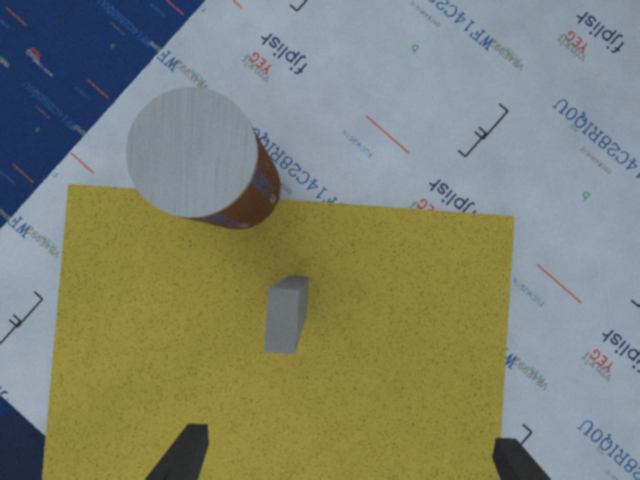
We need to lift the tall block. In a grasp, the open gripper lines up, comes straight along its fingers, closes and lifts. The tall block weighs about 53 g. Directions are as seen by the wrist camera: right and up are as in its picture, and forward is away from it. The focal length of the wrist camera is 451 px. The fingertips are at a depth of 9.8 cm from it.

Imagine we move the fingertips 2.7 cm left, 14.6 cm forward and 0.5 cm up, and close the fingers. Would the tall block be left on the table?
No
